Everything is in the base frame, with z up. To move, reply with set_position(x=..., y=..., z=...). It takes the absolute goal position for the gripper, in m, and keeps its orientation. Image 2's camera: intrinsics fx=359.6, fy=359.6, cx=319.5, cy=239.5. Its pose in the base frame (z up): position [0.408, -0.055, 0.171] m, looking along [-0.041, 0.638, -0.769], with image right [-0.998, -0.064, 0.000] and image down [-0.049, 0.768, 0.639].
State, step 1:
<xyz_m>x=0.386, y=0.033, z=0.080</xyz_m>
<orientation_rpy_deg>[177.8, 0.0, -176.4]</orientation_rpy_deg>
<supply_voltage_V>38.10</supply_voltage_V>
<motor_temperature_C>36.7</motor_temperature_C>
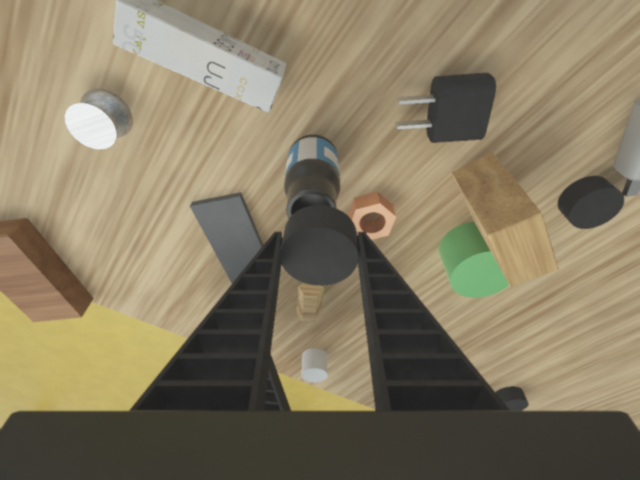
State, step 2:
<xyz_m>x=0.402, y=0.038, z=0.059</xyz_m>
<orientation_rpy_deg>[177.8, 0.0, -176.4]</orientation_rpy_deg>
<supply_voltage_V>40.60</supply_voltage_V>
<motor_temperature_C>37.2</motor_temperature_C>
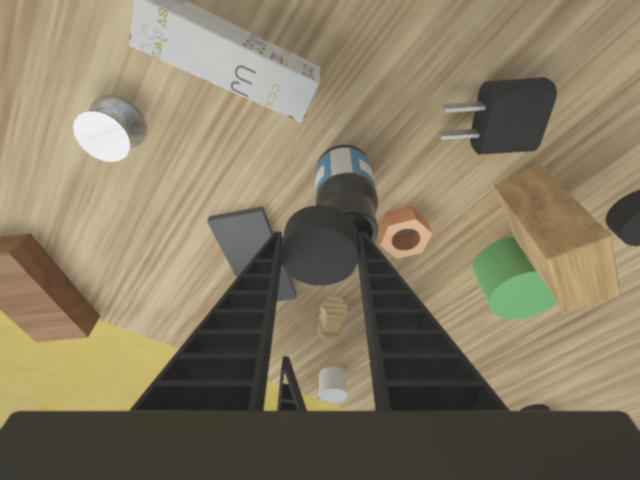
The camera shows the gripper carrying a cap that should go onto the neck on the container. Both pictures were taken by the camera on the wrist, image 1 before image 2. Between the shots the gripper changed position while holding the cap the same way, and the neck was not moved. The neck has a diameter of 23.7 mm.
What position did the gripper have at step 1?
x=0.386, y=0.033, z=0.080
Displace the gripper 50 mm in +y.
set_position(x=0.402, y=0.088, z=0.059)
